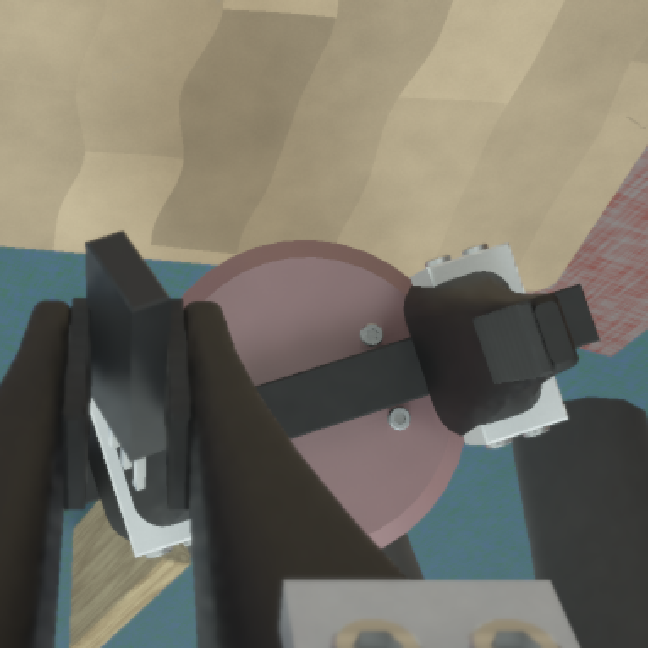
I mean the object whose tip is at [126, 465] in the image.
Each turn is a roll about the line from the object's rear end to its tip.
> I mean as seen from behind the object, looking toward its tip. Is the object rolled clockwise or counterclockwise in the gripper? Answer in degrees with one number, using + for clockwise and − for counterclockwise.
-26
